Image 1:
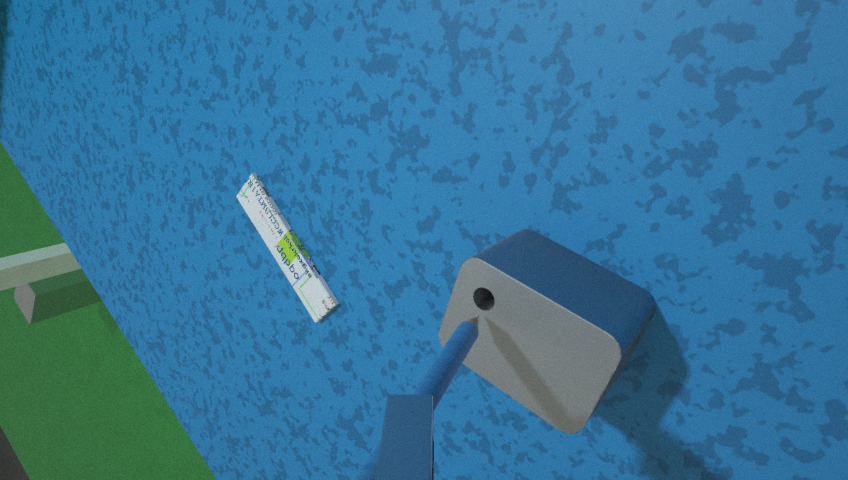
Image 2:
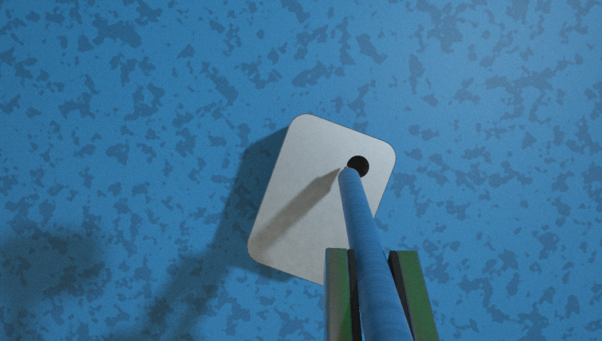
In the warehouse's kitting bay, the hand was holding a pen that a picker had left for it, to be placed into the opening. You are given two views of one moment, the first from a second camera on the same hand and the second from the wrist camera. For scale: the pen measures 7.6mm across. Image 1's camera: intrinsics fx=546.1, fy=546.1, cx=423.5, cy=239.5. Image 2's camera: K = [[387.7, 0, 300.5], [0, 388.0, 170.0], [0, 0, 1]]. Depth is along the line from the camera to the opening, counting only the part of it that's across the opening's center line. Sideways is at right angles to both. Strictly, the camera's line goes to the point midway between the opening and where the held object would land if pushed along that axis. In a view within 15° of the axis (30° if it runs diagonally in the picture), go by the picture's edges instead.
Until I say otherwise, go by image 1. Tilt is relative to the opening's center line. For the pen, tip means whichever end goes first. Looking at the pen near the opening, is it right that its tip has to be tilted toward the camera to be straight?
Yes
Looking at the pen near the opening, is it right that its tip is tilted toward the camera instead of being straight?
No
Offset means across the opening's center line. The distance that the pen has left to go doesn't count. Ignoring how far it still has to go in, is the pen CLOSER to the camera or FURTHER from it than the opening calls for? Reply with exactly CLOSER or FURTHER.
FURTHER
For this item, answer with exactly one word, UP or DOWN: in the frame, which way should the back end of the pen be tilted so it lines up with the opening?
UP
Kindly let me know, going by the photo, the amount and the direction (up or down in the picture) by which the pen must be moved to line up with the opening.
Up, 3.6 mm
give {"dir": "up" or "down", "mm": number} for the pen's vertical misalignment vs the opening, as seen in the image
{"dir": "down", "mm": 3.6}
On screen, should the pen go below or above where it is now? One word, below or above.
above
